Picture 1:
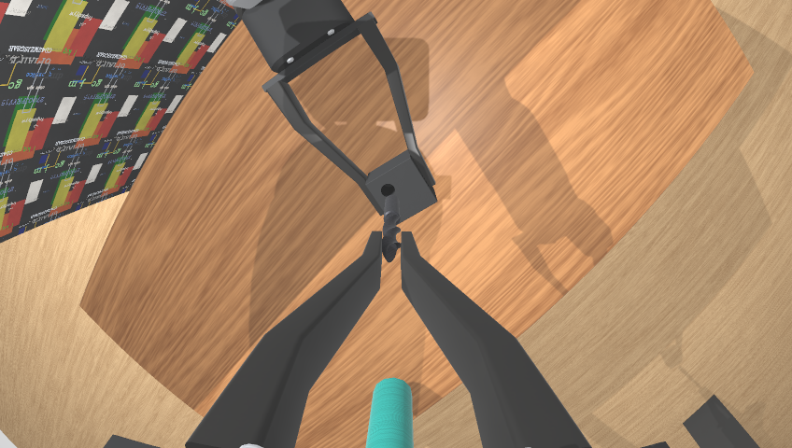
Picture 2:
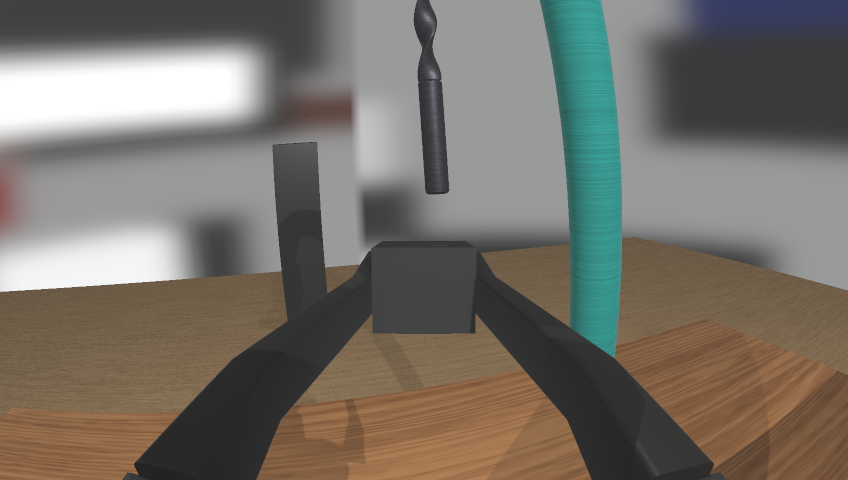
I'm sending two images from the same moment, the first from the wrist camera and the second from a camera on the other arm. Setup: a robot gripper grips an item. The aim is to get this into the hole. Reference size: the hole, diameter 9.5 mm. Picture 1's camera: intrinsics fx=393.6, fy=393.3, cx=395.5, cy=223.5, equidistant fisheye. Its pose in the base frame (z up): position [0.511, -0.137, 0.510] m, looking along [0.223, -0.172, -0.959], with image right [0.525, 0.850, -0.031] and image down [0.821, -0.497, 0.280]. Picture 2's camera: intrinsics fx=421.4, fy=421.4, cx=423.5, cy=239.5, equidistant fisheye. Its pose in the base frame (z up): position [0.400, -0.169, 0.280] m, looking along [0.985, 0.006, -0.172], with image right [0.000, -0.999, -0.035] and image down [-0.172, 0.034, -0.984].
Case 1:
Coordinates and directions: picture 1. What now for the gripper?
Swing the item's rear end 7 degrees farther from the camera, pivoting on its leading end. Move the item 3.0 mm left and 1.0 mm closer to the camera. Then guide it straight in.
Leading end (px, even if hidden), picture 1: (392, 201)
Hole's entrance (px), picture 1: (387, 190)
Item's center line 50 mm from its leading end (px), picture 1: (391, 223)
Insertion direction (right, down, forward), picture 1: [0.00, -0.39, 0.92]
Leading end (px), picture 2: (437, 193)
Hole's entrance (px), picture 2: (443, 245)
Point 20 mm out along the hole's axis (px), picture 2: (443, 189)
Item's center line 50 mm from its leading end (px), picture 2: (428, 59)
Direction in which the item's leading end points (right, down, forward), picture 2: [0.07, 0.99, 0.15]
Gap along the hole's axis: 18.5 mm
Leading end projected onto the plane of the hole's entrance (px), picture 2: (437, 244)
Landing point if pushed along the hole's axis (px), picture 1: (392, 192)
